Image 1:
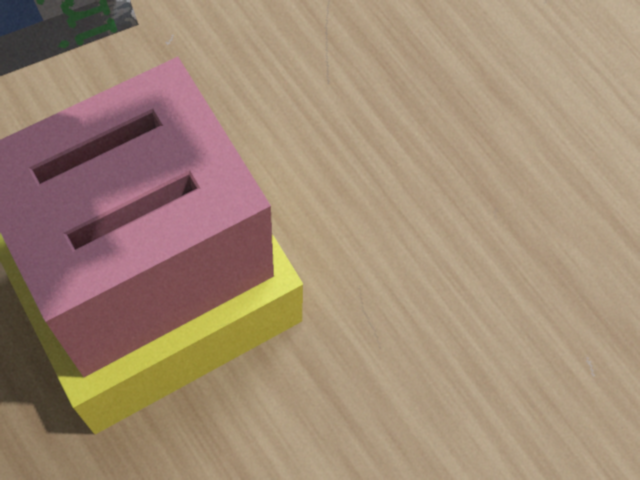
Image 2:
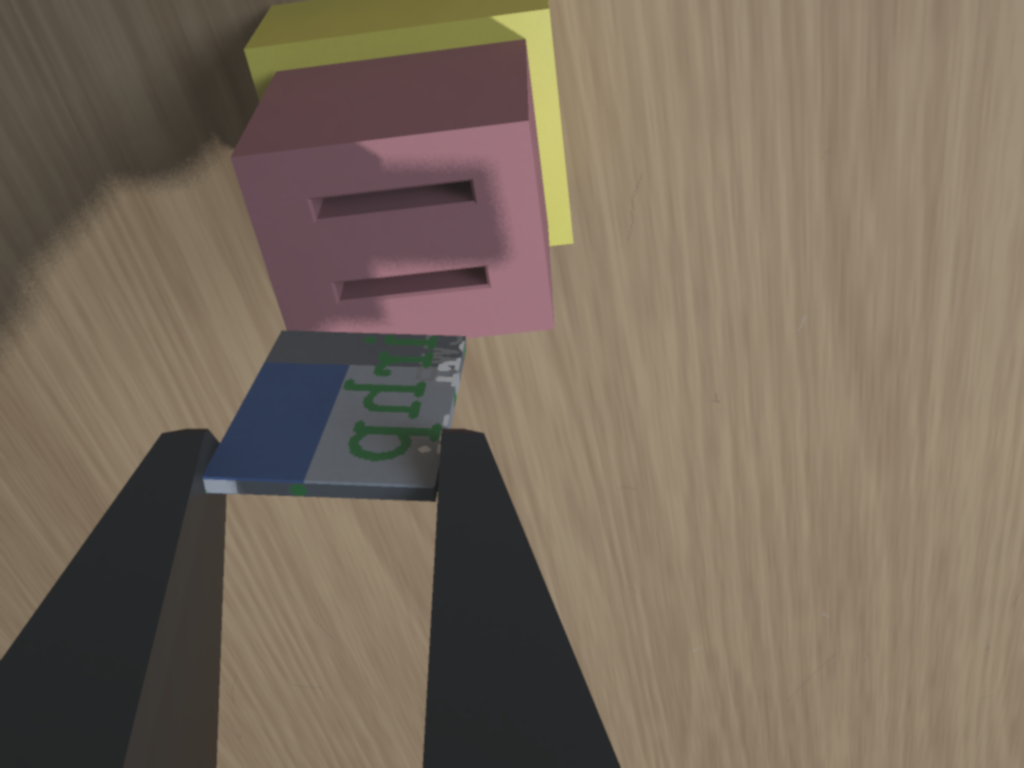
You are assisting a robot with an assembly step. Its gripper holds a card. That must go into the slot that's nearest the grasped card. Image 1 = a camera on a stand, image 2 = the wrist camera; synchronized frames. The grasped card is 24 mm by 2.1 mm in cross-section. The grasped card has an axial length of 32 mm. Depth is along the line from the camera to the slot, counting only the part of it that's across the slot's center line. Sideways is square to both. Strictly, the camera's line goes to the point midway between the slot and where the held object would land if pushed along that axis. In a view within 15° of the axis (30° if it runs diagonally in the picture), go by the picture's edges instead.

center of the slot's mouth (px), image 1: (96, 146)
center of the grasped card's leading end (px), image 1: (66, 47)
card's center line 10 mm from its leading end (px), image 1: (47, 5)
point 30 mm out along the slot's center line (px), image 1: (64, 59)
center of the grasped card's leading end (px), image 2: (374, 339)
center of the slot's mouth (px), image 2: (392, 201)
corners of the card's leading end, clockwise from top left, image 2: (282, 329), (466, 335), (466, 349), (284, 343)
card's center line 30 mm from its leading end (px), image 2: (322, 478)
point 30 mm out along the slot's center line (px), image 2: (370, 305)
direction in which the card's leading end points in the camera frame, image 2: [0.06, -0.52, 0.85]
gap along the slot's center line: 35.4 mm
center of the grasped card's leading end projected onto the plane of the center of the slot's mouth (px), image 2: (399, 211)
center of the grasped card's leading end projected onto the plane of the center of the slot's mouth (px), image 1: (104, 152)
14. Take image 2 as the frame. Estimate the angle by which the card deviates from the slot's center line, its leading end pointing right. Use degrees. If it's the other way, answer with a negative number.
5
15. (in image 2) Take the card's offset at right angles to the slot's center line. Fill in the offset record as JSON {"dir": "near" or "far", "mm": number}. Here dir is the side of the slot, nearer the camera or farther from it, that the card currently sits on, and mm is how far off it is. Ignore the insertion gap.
{"dir": "far", "mm": 1.4}
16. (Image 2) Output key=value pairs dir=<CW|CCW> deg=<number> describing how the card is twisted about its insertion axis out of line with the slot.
dir=CW deg=7
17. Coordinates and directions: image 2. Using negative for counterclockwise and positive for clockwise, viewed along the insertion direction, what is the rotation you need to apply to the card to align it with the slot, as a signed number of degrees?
-7°
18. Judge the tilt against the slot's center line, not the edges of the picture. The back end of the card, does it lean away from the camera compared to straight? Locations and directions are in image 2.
No
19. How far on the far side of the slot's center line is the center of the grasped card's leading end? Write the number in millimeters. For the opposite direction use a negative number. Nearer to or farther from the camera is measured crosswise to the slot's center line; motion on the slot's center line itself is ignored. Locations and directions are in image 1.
-1.7
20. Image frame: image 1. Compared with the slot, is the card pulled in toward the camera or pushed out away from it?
Pulled in
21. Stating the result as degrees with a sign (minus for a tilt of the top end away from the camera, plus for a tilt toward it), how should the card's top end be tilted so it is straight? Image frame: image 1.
+6°
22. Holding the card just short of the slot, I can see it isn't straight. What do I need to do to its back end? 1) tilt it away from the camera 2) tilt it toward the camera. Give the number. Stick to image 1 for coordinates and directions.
2
